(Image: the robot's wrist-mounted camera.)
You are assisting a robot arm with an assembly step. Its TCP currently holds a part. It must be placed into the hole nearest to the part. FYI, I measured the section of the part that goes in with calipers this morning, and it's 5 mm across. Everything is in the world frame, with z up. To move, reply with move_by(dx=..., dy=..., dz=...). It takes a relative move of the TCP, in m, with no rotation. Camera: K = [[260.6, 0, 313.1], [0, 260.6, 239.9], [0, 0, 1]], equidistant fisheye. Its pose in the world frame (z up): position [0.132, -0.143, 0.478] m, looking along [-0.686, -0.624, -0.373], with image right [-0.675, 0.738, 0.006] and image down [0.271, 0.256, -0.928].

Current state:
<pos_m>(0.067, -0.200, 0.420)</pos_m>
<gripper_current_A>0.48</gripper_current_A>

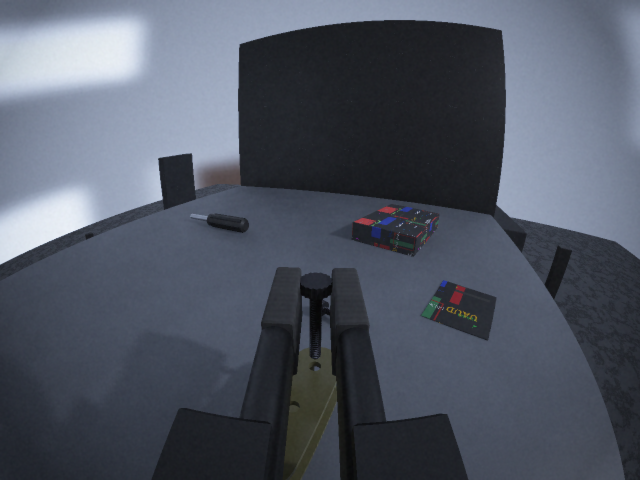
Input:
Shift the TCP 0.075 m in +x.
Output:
move_by(dx=0.075, dy=0.000, dz=0.000)

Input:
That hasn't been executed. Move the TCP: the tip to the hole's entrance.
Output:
move_by(dx=0.000, dy=0.000, dz=-0.007)
